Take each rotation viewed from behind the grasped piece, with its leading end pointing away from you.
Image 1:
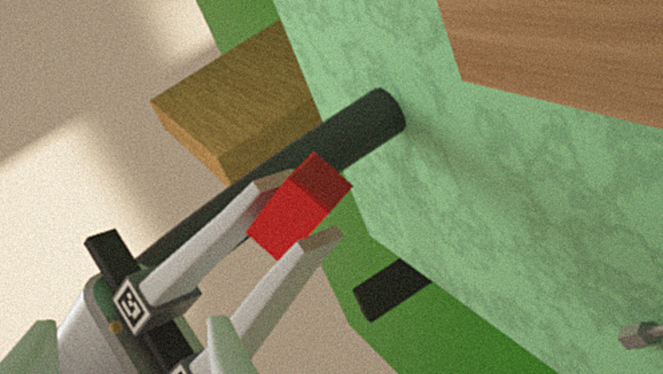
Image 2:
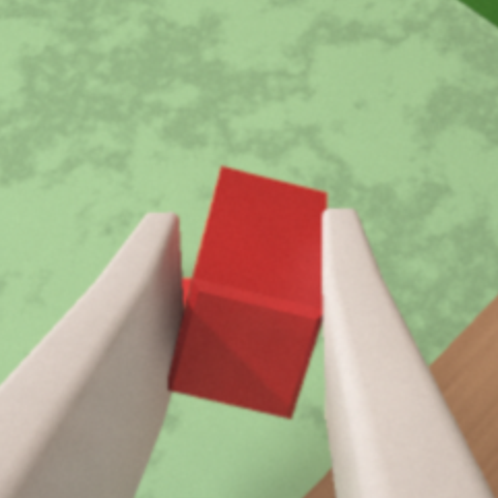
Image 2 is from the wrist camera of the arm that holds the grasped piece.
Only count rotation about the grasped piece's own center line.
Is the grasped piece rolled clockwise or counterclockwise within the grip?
clockwise
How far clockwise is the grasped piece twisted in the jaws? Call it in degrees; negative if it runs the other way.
17
